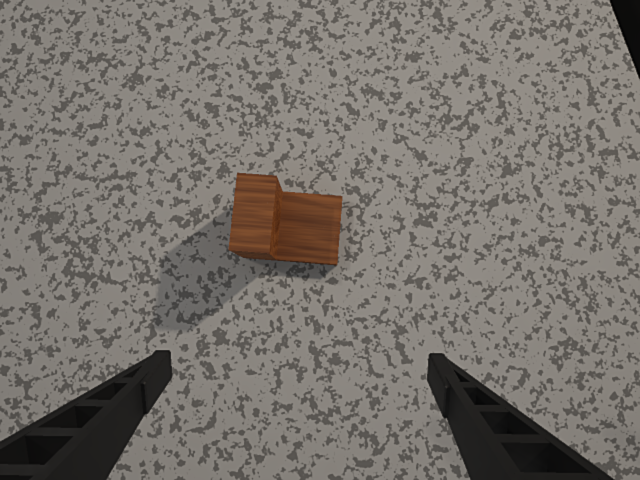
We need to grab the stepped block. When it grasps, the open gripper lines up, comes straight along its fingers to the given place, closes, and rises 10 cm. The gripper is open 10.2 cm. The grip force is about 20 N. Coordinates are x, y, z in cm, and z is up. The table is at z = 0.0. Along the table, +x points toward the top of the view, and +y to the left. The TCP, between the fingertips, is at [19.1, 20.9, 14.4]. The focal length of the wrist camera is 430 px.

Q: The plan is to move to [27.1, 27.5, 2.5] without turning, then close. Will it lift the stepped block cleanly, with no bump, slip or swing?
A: Yes.

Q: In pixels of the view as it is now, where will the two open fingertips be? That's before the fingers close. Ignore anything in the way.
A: [143, 220] and [288, 221]

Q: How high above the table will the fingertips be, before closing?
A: 2.5 cm

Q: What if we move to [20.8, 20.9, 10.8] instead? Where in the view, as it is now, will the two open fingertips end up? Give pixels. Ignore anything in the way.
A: [199, 315] and [408, 318]

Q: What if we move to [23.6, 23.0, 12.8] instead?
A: [143, 255] and [368, 257]

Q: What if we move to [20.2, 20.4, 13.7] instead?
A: [190, 334] and [434, 337]

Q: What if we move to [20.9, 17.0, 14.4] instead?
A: [270, 317] and [523, 320]
